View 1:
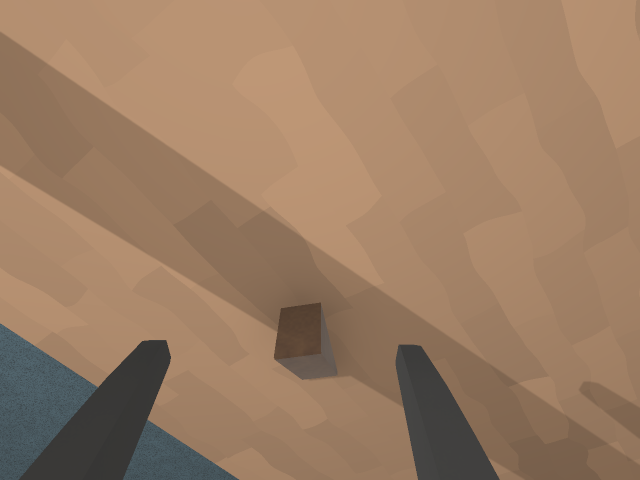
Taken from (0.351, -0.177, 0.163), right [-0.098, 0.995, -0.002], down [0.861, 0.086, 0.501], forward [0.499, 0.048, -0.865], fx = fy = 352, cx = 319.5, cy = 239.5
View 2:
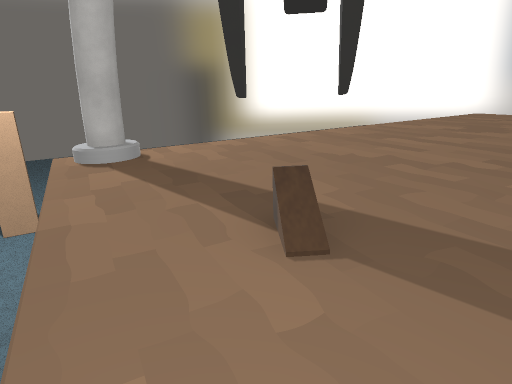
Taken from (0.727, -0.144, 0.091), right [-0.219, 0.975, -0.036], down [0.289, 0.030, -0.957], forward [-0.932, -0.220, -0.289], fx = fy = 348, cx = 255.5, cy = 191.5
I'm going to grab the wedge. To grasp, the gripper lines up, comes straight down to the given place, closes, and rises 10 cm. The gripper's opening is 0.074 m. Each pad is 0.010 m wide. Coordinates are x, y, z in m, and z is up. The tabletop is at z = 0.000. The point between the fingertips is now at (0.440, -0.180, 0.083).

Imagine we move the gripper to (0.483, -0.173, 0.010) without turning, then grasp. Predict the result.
A finger catches its edge, and pushes it aside.

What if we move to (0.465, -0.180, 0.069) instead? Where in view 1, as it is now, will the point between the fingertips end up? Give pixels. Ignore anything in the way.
(283, 367)

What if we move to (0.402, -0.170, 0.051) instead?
(325, 207)

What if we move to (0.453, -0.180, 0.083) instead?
(281, 378)

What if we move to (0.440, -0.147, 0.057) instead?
(374, 306)

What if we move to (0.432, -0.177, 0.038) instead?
(301, 257)

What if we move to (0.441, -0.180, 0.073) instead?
(285, 331)

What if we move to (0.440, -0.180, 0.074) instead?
(285, 330)
